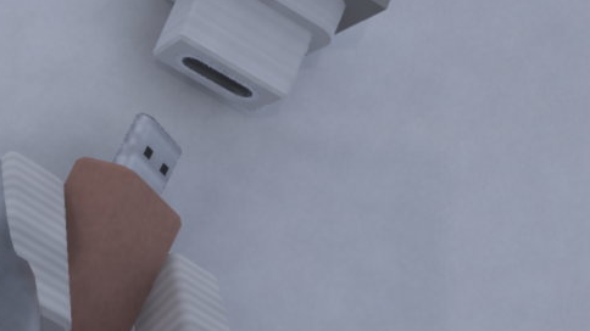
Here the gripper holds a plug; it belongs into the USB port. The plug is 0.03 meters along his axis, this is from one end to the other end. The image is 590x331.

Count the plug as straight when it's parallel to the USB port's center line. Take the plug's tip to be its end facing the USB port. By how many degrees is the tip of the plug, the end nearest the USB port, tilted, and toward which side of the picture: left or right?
2.4° to the right

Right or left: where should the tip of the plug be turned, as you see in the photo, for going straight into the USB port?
left

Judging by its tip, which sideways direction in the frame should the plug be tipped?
Left

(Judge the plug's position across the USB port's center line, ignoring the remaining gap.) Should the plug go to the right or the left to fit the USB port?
It should go to the right.

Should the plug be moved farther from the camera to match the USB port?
Yes

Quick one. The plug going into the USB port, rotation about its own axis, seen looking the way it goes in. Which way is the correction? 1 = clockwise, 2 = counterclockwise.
2

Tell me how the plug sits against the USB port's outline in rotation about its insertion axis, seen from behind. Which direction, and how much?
Clockwise, 35.6 degrees

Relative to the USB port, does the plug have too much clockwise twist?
Yes.

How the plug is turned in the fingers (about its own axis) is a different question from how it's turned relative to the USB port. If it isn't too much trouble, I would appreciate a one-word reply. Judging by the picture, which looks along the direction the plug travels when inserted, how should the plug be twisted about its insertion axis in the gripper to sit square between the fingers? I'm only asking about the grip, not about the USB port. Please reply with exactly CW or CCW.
CCW

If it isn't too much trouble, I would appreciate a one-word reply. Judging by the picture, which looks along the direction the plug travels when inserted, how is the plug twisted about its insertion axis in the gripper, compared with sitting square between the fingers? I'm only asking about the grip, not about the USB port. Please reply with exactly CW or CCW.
CW

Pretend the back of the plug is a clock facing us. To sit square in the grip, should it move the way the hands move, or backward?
It should move backward, 26.1°.
